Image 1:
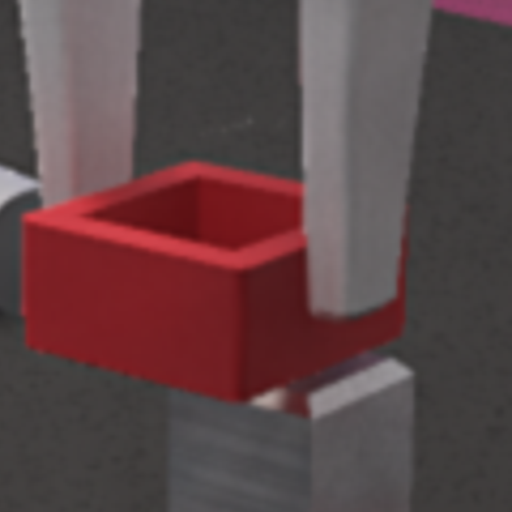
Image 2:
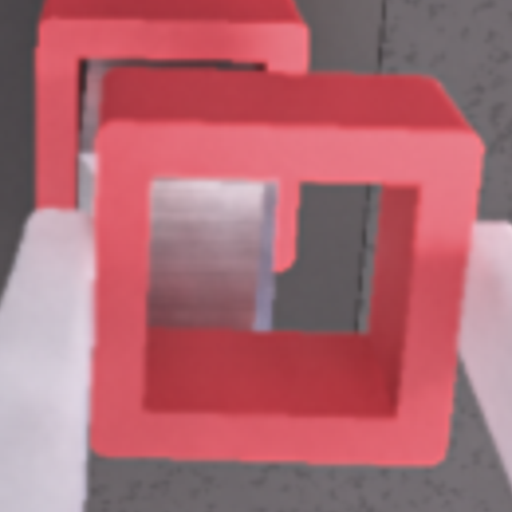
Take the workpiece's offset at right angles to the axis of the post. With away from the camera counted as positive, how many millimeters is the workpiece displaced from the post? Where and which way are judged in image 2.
-3.1 mm
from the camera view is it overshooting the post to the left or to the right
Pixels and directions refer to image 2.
to the right
